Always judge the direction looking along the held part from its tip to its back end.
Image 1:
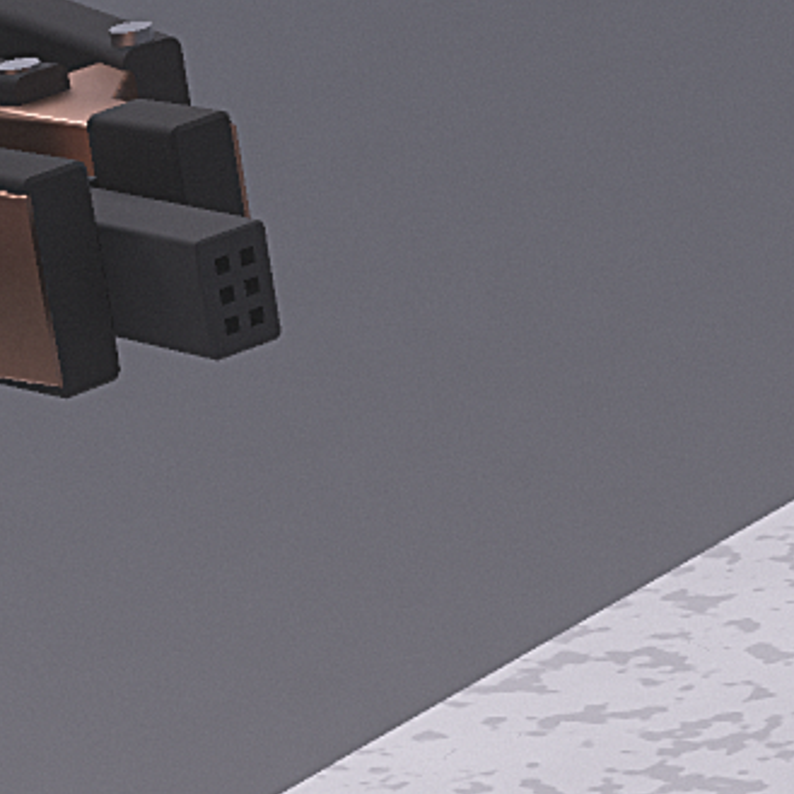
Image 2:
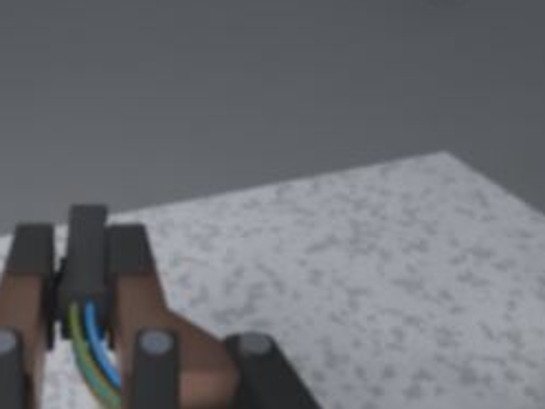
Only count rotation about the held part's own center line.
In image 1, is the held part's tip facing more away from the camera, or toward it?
toward
